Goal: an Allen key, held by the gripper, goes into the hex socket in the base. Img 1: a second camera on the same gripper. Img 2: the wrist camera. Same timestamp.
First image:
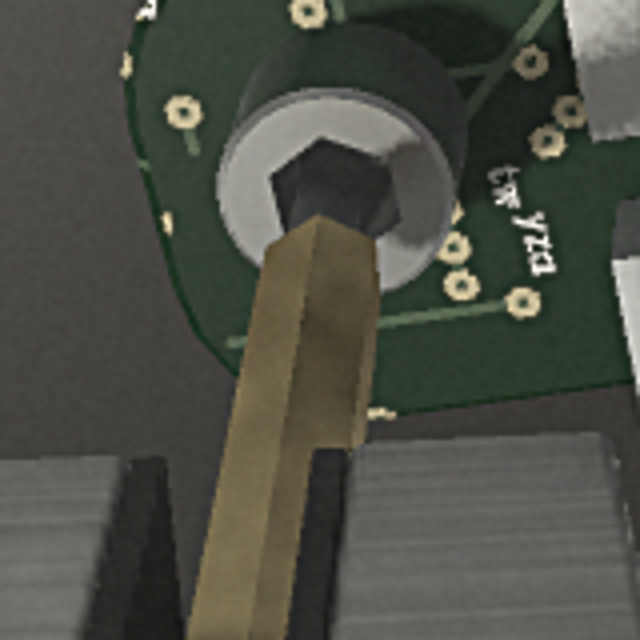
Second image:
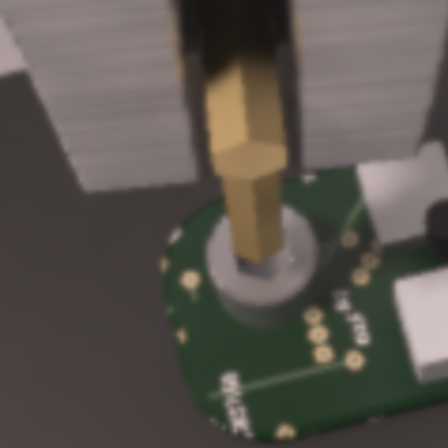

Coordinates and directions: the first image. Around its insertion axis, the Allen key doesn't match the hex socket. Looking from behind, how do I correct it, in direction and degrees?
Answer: Counter-clockwise by 7.8°
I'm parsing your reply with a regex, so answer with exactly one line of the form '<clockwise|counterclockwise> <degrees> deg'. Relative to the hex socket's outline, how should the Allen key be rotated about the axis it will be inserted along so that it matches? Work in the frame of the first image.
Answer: counterclockwise 7.8 deg
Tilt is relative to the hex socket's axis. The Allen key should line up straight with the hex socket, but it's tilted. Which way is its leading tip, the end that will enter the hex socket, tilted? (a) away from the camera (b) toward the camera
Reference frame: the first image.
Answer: a
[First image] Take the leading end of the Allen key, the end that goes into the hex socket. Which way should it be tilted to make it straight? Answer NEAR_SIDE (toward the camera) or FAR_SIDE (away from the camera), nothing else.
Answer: NEAR_SIDE
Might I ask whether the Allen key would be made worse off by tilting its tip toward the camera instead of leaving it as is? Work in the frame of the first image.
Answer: No
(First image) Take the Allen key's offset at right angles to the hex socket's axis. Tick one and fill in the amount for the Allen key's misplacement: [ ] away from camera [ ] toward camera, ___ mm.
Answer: Away from camera, 0.8 mm
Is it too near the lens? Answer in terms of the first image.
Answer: No
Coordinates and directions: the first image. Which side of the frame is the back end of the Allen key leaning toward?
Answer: Right
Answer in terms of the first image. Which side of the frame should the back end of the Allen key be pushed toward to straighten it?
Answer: Left
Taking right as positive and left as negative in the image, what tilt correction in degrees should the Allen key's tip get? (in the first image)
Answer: 2.3°
